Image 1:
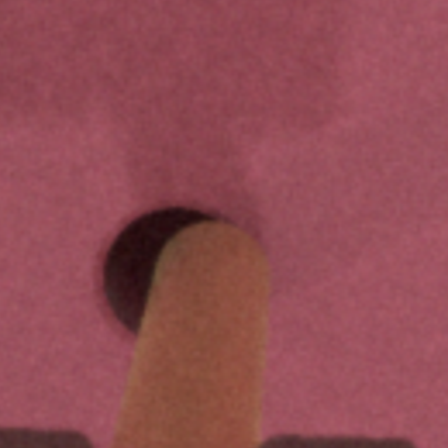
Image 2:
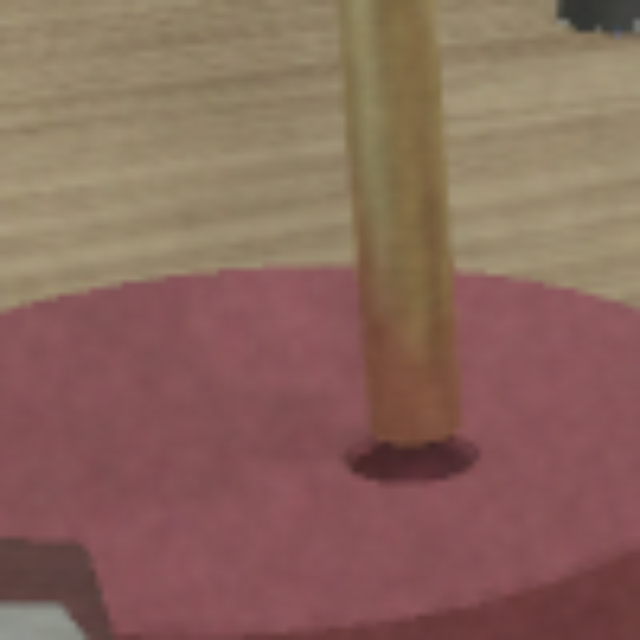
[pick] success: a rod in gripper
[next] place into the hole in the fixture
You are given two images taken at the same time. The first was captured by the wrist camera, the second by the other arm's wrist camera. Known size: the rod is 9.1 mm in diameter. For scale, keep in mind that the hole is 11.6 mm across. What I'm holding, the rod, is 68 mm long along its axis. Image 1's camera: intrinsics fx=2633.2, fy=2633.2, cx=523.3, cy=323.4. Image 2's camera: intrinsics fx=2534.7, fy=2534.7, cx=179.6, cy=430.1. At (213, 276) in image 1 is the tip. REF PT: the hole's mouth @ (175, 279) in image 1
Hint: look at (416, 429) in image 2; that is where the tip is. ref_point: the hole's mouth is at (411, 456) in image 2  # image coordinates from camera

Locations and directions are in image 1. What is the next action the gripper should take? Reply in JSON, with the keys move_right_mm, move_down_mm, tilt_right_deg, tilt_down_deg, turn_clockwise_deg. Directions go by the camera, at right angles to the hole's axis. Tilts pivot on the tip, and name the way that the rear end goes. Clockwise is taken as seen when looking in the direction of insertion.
{"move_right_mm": -3.0, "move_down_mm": 0.6, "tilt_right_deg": 3, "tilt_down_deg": 0, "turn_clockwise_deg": 0}
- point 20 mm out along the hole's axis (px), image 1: (174, 344)
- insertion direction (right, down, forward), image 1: [-0.12, -0.25, 0.96]
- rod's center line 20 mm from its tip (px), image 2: (402, 233)
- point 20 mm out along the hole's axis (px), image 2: (401, 257)
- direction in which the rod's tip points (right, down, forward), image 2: [0.10, 0.91, 0.40]
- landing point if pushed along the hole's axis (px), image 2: (416, 444)
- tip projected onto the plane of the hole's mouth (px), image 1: (213, 272)
